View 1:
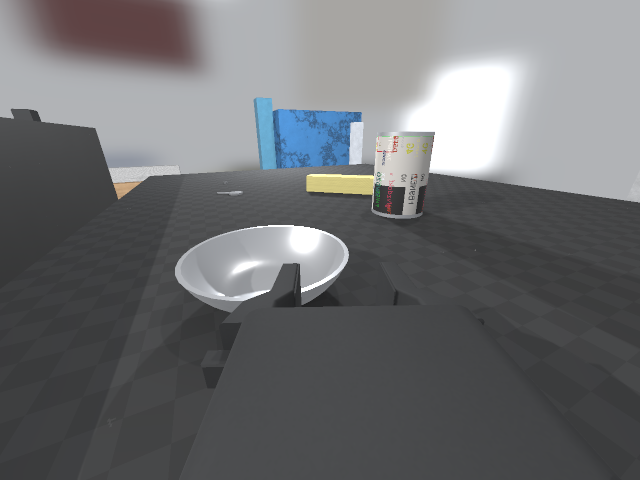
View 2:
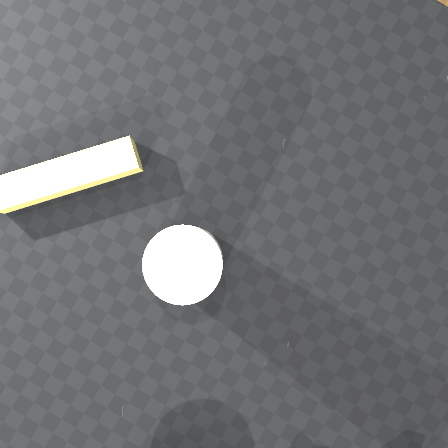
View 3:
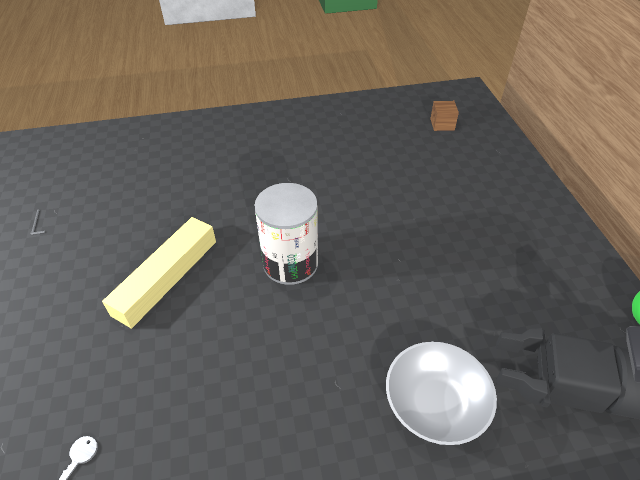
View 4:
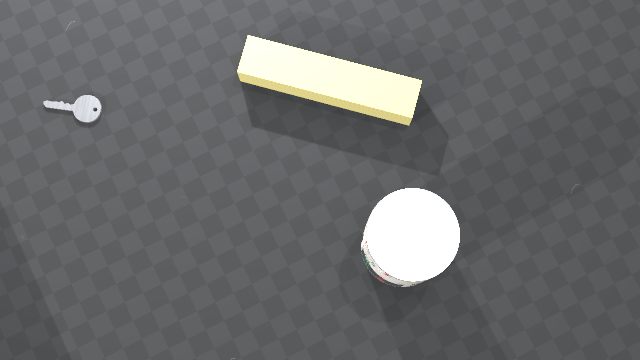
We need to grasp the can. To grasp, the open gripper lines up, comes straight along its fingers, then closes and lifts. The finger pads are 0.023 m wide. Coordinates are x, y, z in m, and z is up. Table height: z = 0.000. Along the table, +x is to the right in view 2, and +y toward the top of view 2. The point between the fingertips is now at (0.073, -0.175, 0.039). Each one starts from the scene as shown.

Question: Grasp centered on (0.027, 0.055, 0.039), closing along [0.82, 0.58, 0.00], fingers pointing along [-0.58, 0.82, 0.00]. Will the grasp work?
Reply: No

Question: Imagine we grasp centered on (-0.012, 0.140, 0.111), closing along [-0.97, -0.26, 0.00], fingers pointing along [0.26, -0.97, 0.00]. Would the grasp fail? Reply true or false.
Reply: true
